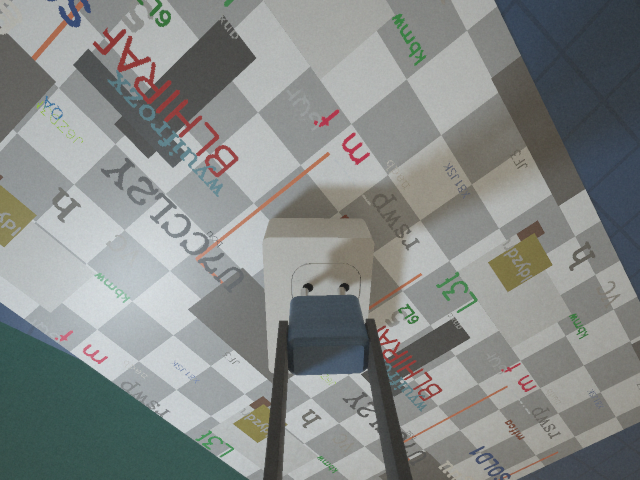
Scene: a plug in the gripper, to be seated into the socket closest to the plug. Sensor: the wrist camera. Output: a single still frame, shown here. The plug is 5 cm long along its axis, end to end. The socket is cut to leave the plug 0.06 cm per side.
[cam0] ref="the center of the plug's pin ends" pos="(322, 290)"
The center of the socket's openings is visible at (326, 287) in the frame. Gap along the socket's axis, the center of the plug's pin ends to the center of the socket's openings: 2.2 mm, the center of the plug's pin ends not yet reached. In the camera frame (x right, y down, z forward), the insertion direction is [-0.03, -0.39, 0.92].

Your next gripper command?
Shift the plug 0.002 m to the right. Then guide it straight in.
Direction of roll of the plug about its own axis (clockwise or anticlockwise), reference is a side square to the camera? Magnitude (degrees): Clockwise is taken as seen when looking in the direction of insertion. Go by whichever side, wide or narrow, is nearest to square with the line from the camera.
4 degrees clockwise
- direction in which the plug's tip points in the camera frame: [-0.04, -0.40, 0.91]
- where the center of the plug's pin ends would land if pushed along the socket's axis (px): (322, 288)
